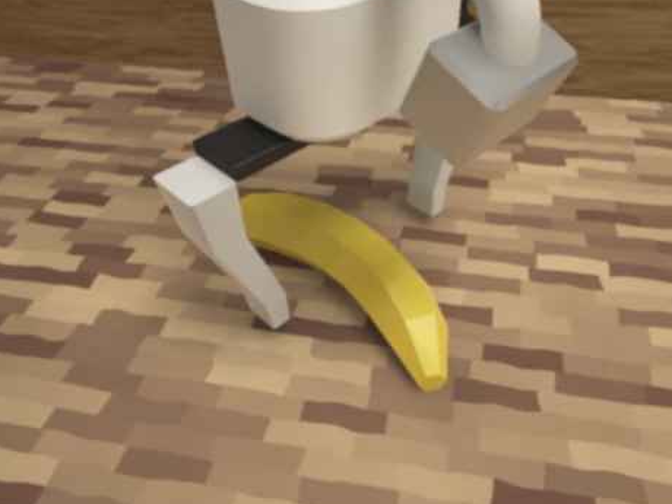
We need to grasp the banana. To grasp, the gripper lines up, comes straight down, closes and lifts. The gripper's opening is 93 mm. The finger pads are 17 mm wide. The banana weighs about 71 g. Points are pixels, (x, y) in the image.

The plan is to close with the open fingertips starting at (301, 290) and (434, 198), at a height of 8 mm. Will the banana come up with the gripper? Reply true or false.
true
